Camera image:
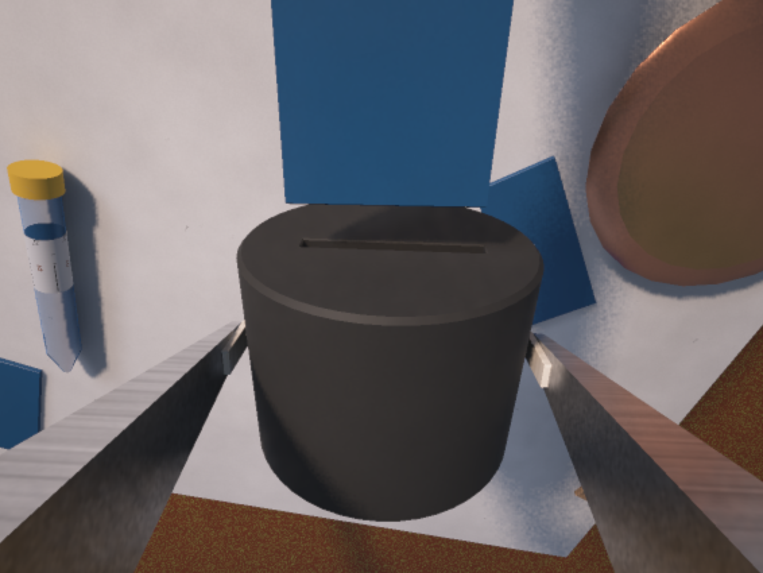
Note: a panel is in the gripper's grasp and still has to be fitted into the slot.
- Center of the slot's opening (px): (393, 245)
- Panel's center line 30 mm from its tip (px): (391, 10)
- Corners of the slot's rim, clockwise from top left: (303, 238), (483, 245), (486, 253), (300, 246)
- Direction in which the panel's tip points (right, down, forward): [-0.02, 0.86, 0.51]
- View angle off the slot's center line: 67°
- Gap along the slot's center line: 10.8 mm
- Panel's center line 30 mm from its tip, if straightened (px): (392, 10)
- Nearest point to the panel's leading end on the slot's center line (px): (395, 193)
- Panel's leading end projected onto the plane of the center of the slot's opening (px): (384, 258)
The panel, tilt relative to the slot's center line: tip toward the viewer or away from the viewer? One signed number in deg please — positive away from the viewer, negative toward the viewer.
-1
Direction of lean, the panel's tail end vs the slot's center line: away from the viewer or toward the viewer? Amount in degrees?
Away, 1°
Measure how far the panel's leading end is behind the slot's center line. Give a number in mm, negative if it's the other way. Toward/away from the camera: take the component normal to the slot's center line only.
-6.2
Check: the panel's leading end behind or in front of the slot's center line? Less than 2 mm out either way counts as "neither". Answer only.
In front
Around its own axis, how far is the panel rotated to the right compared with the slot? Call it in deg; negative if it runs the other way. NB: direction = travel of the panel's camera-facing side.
2
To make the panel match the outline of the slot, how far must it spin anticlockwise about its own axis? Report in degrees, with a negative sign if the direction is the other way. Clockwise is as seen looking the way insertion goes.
-2
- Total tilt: 1°
